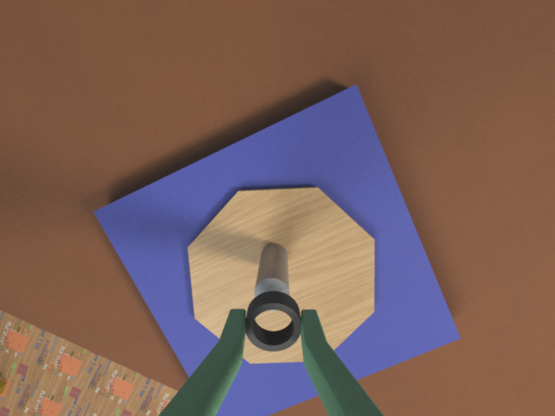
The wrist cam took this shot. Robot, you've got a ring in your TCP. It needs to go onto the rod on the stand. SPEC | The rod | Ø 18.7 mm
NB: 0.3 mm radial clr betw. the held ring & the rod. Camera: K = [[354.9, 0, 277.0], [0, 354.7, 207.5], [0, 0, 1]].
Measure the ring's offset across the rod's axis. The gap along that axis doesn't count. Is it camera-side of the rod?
No.

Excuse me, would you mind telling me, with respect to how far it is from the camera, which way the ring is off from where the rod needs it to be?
Too far from the camera

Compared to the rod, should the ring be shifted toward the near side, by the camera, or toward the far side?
Toward the near side, 4.2 mm.

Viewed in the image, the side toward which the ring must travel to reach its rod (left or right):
Left

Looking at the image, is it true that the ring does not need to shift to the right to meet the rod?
Yes

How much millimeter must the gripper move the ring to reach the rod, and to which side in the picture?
1.4 mm to the left

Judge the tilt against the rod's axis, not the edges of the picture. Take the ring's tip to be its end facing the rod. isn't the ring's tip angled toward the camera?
yes

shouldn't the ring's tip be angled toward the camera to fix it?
no

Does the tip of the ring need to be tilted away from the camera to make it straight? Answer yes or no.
yes
